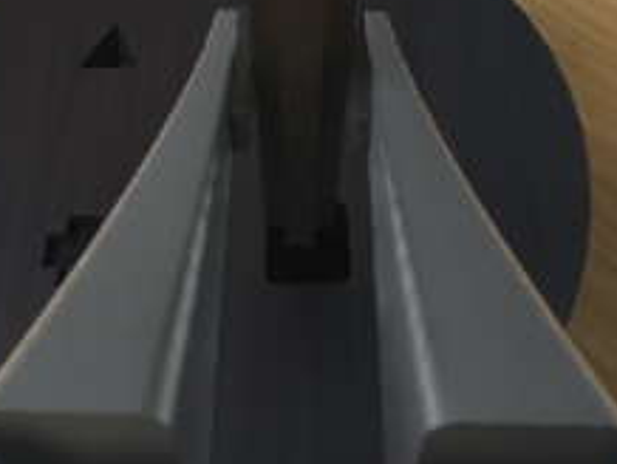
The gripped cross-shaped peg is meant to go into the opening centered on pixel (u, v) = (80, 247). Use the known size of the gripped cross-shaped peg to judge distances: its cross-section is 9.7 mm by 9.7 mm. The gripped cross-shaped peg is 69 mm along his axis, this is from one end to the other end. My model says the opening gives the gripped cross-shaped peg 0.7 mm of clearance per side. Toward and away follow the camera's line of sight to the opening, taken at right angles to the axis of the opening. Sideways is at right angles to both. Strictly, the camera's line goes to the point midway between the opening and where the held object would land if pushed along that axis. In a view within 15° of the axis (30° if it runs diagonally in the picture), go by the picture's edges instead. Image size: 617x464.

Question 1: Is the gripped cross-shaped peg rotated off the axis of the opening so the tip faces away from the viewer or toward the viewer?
away
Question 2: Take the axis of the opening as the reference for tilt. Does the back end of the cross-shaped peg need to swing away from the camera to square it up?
Yes
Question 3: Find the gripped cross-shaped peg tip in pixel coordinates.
(299, 214)
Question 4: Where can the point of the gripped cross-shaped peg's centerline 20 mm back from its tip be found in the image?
(300, 148)
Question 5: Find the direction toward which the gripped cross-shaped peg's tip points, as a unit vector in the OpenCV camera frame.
[0.02, 0.60, 0.80]
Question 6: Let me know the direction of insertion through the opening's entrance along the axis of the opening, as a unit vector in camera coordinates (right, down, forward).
[0.09, 0.60, 0.80]
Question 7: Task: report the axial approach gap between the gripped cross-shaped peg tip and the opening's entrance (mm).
8.0
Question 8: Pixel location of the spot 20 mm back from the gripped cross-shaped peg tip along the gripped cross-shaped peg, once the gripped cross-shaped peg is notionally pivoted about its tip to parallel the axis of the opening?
(288, 148)
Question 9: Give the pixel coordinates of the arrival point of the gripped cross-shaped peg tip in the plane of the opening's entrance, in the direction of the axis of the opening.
(303, 236)
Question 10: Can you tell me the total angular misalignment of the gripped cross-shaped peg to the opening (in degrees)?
4
